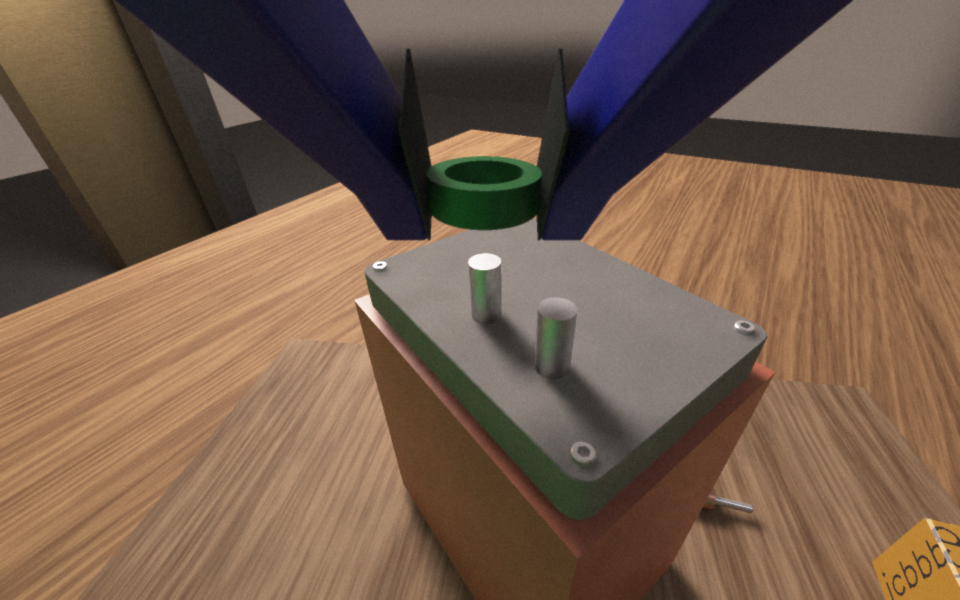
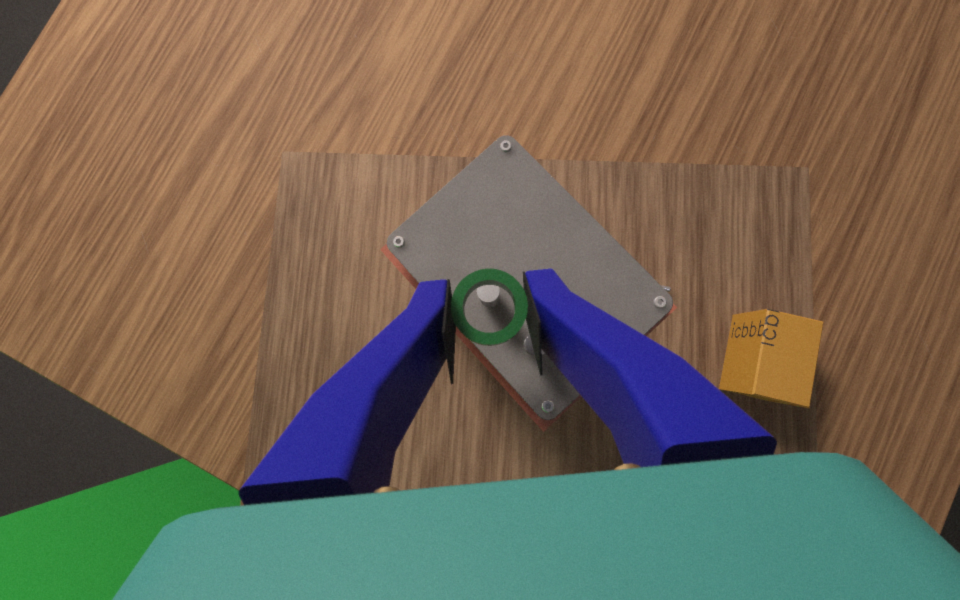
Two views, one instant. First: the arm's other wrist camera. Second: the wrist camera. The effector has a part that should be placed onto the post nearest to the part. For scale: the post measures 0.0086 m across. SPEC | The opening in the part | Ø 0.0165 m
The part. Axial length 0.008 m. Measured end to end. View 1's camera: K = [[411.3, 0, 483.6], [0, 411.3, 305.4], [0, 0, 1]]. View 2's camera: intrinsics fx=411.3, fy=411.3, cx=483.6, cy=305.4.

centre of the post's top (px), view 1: [484, 261]
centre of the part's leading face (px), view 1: [484, 208]
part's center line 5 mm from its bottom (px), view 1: [484, 185]
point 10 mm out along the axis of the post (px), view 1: [483, 226]
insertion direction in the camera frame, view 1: [0.03, 0.81, 0.59]
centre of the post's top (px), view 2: [488, 290]
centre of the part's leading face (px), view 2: [489, 309]
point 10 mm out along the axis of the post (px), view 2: [486, 286]
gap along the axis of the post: 19 mm
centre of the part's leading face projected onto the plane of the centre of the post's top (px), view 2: [491, 314]
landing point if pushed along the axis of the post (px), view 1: [486, 280]
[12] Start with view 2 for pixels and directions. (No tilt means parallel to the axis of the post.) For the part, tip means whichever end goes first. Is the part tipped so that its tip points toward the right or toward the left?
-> Its tip points toward the left.
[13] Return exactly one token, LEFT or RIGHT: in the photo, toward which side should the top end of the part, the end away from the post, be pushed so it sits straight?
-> LEFT
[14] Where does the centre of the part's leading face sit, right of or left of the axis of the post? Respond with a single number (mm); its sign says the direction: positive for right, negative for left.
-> 1
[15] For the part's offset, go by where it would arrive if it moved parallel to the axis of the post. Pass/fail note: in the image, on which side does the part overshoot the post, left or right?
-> Right
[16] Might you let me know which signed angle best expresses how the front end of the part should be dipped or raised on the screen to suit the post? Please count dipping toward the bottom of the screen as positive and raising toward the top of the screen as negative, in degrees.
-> -2°
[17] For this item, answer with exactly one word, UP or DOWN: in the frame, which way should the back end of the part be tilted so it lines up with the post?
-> DOWN
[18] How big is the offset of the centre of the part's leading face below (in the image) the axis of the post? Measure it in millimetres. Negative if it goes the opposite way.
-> 9
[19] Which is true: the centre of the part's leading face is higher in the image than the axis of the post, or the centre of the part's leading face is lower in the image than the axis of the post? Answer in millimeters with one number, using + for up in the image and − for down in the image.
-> -9
